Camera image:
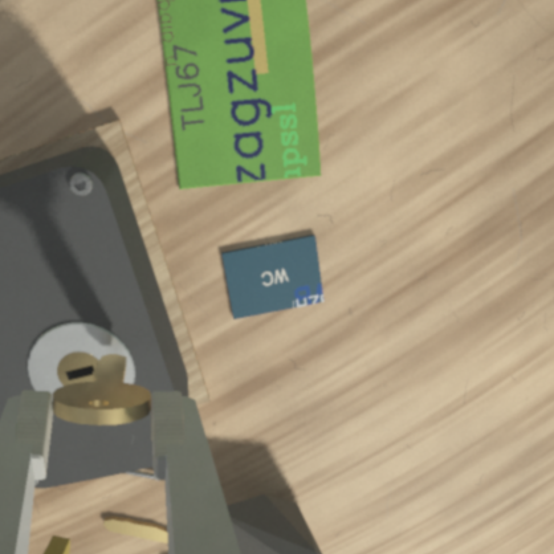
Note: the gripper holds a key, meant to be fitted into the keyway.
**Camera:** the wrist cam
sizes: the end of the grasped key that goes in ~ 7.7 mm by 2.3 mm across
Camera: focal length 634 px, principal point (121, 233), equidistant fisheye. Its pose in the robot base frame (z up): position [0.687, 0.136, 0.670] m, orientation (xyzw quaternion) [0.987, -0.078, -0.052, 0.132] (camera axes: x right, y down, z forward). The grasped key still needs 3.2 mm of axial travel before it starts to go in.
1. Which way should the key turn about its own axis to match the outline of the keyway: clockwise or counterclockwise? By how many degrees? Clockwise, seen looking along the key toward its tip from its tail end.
counterclockwise, 18°

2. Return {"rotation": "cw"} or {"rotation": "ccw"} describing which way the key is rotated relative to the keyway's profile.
{"rotation": "cw"}

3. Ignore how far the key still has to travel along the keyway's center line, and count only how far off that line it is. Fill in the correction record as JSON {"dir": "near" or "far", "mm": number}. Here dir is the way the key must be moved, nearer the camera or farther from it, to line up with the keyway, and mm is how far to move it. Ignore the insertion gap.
{"dir": "far", "mm": 9}

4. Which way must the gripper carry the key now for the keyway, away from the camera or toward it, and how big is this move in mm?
Away from the camera, 9 mm.

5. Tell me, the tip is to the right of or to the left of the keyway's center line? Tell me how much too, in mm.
right, 8 mm

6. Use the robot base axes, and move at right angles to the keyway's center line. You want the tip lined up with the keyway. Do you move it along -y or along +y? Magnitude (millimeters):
-y, 5 mm

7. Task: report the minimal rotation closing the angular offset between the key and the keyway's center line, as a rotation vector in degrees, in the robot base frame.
[13, -4, 0]

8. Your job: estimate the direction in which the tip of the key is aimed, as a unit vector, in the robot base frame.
[-0.07, -0.22, -0.97]

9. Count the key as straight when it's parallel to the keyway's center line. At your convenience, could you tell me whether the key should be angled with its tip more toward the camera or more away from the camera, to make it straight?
Toward

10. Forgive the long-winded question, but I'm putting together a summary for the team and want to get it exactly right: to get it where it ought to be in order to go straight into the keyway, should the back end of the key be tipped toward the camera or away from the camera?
Away

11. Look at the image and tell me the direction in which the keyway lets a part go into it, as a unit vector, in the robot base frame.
[0.00, 0.00, -1.00]
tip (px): (113, 358)
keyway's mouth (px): (80, 372)
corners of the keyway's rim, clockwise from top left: (65, 371), (92, 364), (96, 373), (68, 380)
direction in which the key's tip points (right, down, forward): [0.05, -0.04, 1.00]
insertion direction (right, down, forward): [0.08, -0.27, 0.96]
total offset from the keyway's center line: 12 mm
